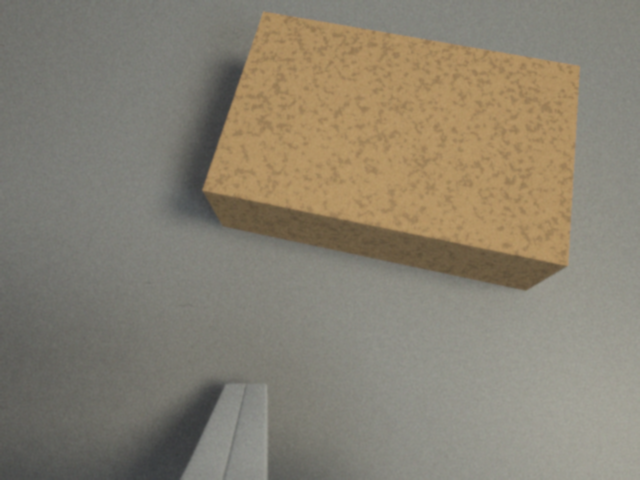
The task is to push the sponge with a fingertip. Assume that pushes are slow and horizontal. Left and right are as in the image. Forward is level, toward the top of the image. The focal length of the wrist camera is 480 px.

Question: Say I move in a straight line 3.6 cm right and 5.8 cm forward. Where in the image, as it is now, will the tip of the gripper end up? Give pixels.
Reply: [372, 191]

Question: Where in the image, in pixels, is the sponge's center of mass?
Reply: [393, 149]

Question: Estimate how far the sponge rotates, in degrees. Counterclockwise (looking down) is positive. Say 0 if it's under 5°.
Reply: 0

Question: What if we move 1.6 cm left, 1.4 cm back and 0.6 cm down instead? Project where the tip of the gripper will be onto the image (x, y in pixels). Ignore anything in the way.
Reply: [188, 442]
